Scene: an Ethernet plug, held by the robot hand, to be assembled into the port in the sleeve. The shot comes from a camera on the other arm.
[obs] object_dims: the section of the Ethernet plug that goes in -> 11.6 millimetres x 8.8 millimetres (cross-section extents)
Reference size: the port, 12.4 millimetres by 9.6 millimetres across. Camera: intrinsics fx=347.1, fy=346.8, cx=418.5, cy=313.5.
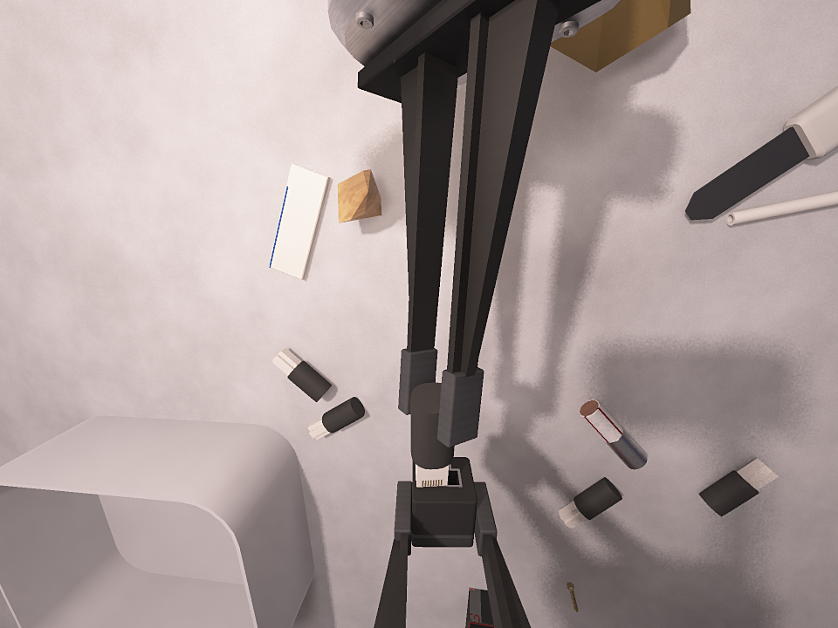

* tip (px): (431,478)
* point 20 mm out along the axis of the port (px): (444,435)
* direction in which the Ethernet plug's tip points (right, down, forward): [-0.01, 0.87, 0.50]
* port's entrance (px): (442,477)
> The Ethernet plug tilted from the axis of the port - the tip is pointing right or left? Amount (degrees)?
left, 0.4°
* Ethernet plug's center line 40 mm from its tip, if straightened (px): (434,388)
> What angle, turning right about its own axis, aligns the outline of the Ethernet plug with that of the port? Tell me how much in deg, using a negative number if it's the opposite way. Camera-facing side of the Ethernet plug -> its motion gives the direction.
-4.2
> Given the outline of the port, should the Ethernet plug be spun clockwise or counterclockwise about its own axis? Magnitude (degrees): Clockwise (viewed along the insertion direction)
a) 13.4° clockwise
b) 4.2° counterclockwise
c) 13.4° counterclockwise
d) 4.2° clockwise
d
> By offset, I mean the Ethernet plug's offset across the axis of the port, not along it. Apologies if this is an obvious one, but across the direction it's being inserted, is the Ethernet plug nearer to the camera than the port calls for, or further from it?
nearer
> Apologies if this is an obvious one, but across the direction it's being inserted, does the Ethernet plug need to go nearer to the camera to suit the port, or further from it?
further
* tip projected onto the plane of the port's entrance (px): (430,481)
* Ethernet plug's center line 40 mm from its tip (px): (434,401)
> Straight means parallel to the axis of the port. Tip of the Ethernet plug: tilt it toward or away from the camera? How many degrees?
Toward, 10.6°
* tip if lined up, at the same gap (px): (442,474)
